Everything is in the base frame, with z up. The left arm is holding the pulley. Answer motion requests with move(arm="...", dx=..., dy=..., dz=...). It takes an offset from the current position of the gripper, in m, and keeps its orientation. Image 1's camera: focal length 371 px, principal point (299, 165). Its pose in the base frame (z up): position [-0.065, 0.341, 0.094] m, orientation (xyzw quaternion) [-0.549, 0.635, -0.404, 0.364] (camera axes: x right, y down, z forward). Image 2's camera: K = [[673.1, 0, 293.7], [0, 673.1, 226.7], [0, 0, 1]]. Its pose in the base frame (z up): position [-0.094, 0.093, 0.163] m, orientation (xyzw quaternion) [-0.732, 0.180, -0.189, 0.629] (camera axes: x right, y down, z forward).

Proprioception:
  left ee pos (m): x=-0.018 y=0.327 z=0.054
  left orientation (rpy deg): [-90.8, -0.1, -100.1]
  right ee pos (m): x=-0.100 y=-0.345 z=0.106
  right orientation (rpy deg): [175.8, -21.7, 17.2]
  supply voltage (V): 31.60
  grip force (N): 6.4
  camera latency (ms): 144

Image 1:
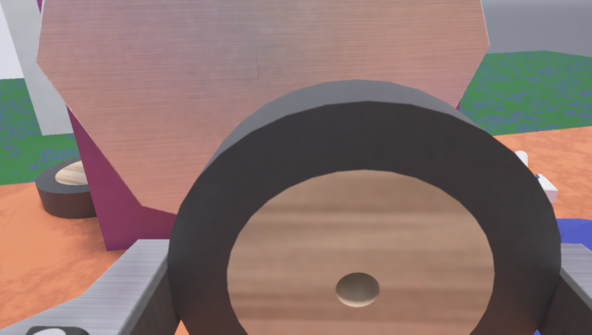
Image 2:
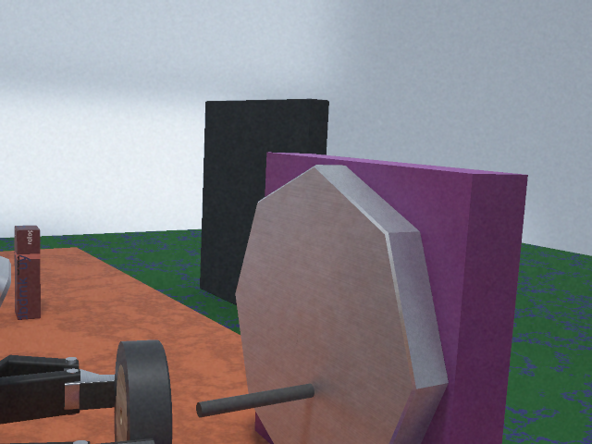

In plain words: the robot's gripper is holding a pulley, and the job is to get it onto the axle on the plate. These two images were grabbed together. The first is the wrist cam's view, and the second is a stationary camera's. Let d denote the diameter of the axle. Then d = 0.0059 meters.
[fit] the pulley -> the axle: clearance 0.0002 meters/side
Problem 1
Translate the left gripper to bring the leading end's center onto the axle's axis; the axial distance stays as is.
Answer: move(arm="left", dx=0.000, dy=-0.001, dz=-0.001)
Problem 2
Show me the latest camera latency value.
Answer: 144 ms
